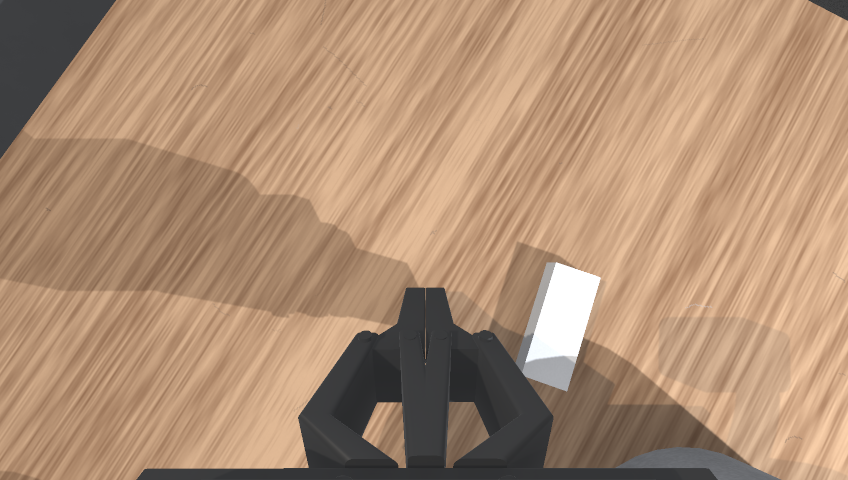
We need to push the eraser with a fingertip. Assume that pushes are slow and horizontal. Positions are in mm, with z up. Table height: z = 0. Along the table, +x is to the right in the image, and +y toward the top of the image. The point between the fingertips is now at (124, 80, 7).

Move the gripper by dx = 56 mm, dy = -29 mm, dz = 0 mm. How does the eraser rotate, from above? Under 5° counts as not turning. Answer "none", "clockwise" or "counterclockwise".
counterclockwise

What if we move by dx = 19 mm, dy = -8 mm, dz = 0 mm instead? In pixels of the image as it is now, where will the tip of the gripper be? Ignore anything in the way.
(466, 327)

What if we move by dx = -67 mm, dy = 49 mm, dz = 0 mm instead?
(282, 204)

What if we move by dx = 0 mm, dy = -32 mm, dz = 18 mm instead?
(425, 398)
